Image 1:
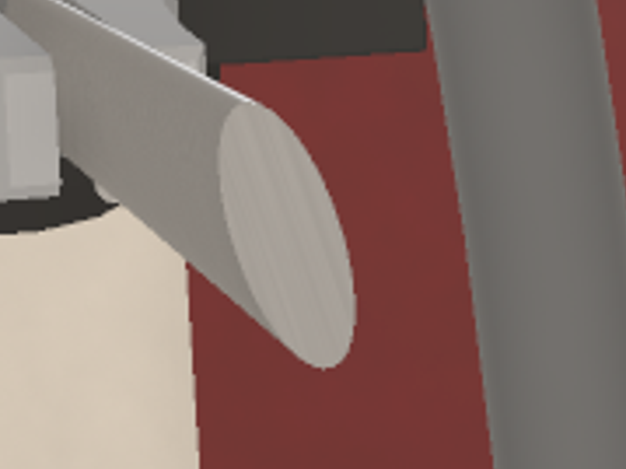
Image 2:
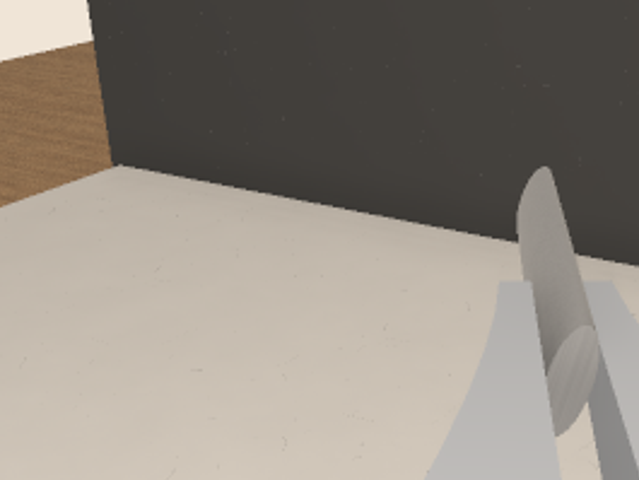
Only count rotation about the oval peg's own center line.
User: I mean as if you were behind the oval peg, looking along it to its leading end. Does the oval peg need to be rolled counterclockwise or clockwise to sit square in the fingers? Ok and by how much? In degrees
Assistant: Counterclockwise, 17 degrees
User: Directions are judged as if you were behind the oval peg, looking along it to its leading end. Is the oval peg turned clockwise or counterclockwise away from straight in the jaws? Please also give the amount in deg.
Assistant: Clockwise, 17 degrees
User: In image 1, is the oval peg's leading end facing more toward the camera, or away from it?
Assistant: Toward
